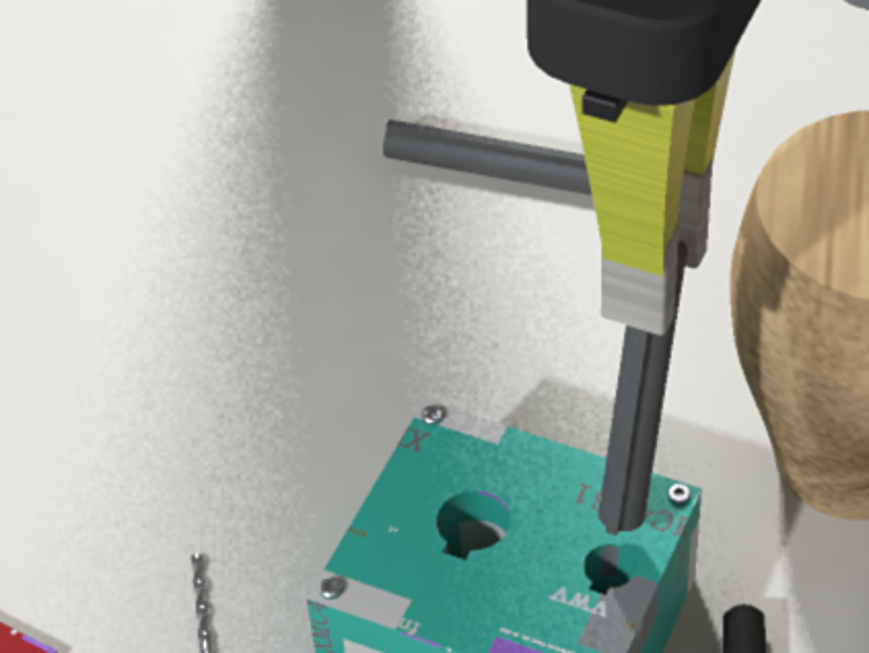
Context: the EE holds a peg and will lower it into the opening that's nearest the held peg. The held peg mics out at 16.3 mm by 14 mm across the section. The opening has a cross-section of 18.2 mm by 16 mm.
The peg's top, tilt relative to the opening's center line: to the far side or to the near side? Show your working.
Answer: If it were straight, the peg would be seen about 36° from end-on
It's seen about 51° from end-on
Its top leans 51 - 36 = 15° to the far side, so its leading end points to the near side
=> far side

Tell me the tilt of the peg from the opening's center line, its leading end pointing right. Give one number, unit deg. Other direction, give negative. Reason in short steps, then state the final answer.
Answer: Leading end at x=621, y=516
50 mm back along its center line: x=642, y=380
If it were straight, that would be at x=624, y=410
The difference has a component of 17.5 px right
At about 3.54 px/mm, that's 17.5 / 3.54 = 4.9 mm
Its top leans asin(4.9 / 50) = 6° that way, so its leading end points left
=> -6

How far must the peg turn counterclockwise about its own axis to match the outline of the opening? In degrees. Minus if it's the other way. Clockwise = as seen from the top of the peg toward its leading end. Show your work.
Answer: Across its leading end, its midline runs from x=599, y=509 to x=643, y=523
Matched to the opening, that would run from x=599, y=509 to x=643, y=523
So it's rolled about 0°
=> 0

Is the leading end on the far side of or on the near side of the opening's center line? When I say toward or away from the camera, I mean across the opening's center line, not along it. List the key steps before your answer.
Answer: Leading end at x=621, y=516, opening at x=610, y=565
Gap along the axis ≈ 11.1 mm
Pushed straight in, it lands at x=620, y=538
Its miss has a component of 27.7 px to the far side
Scale that way ≈ 2.75 px/mm
Offset = 27.7 / 2.75 = 10.1 mm
=> far side
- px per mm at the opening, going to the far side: 2.8
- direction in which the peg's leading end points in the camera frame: [-0.12, 0.84, 0.53]
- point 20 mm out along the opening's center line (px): x=610, y=526
